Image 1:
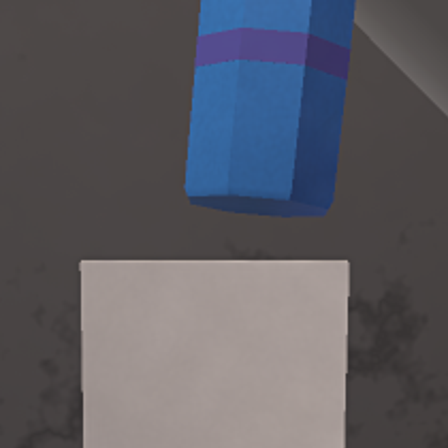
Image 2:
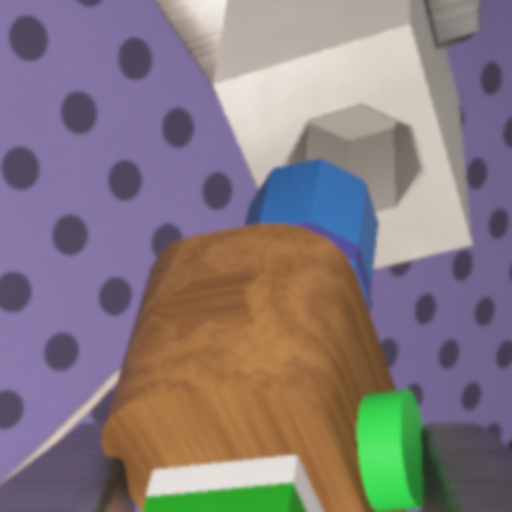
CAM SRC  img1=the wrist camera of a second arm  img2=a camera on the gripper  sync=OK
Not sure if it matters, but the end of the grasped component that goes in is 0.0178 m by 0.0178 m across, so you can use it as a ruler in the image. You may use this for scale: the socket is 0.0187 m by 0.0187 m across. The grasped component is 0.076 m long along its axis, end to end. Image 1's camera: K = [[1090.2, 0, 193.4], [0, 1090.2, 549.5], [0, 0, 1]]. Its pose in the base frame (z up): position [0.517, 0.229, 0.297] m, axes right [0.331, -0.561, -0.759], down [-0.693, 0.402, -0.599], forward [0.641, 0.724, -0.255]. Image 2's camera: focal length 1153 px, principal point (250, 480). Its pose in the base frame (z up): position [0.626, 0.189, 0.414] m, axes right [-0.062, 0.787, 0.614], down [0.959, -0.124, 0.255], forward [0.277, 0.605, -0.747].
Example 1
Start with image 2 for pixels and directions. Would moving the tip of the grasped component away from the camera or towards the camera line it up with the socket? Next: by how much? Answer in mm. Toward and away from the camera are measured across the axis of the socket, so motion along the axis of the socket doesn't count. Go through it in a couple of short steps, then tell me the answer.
Image 2: tip at (314, 209), socket at (354, 167)
Image 1: tip at (257, 206), socket at (207, 272)
Let g be the gap along the axis, d the offset away from image 2's camera, and s the offset to the right in image 2
s ≈ -5.7 mm
In image 2 it looks 5.9 mm out along the axis: 0.57 g + 0.82 d + 0.02 s = 5.9
In image 1 it looks 7.8 mm out along the axis: 1.0 g - 0.05 d - 0.02 s = 7.8
Solving: g = 7.8 mm, d = 1.9 mm
Answer: Towards, 1.9 mm

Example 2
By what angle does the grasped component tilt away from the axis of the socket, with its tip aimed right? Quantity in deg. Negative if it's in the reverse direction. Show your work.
Tip at (314, 209)
50 mm back along its center line: (268, 473)
If it were straight, that would be at (303, 466)
The difference has a component of 35.2 px left
At about 8.32 px/mm, that's 35.2 / 8.32 = 4.2 mm
Its rear end leans asin(4.2 / 50) = 5° that way, so its tip points right
Answer: 5

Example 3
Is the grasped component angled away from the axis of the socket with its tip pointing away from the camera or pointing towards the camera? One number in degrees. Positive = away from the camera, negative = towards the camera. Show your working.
Tip at (314, 209)
50 mm back along its center line: (268, 473)
If it were straight, that would be at (303, 466)
The difference has a component of 9.0 px away from the camera
At about 5.43 px/mm, that's 9.0 / 5.43 = 1.7 mm
Its rear end leans asin(1.7 / 50) = 2° that way, so its tip points towards the camera
Answer: -2

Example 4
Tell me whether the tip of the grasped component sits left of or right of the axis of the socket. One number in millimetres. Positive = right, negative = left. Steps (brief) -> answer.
Tip at (314, 209), socket at (354, 167)
Gap along the axis ≈ 7.8 mm
Pushed straight in, it lands at (316, 178)
Its miss has a component of 38.2 px left
Scale that way ≈ 6.65 px/mm
Offset = 38.2 / 6.65 = 5.7 mm
Answer: -5.7

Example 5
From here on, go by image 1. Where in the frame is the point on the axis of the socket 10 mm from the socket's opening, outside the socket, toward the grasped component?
(208, 187)

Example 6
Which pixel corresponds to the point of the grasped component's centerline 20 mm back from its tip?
(275, 32)

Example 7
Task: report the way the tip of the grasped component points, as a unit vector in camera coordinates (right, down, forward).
[-0.09, 0.98, 0.19]

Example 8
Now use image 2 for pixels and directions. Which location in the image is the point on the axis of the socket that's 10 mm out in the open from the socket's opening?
(354, 208)

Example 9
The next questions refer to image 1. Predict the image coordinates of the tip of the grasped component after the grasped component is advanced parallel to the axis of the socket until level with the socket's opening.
(256, 272)
